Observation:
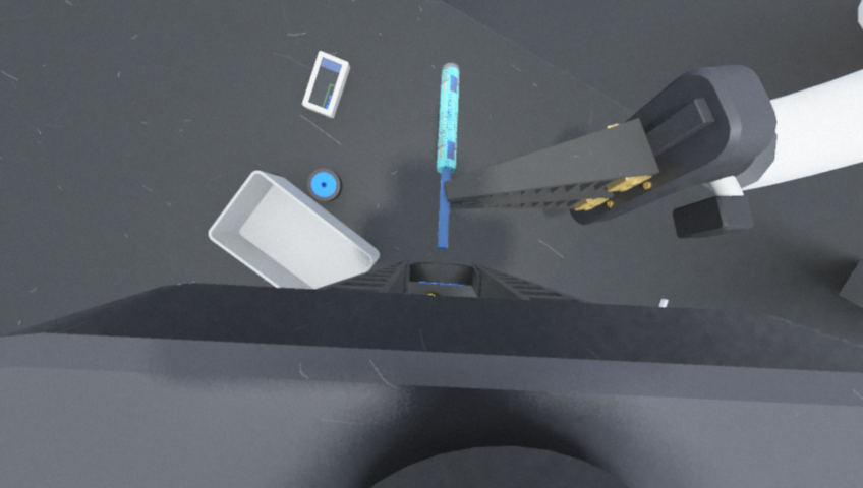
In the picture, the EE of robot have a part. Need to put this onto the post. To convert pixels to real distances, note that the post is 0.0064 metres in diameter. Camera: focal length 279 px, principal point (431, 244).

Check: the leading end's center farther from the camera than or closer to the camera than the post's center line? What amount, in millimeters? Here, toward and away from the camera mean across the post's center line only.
Can't tell exactly from this view: probably between 7.0 mm closer and 7.0 mm farther. I'd look again from closer, or from another side.

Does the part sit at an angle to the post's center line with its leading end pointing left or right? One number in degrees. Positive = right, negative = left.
+0.7

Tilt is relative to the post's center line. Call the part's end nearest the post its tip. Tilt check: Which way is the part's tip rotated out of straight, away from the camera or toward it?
The tip is rotated 3.2° toward the camera.

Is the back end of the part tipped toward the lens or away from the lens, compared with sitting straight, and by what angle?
Away from the lens, 3.2°

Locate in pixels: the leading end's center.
(441, 265)

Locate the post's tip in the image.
(442, 248)

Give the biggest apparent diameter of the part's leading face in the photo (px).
62 px

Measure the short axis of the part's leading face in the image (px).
5 px

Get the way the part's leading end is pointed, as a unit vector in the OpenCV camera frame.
[0.06, -0.99, 0.15]

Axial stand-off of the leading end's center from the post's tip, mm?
11.2 mm

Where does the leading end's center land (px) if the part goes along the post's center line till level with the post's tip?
(442, 248)

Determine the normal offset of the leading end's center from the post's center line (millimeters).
0.0 mm
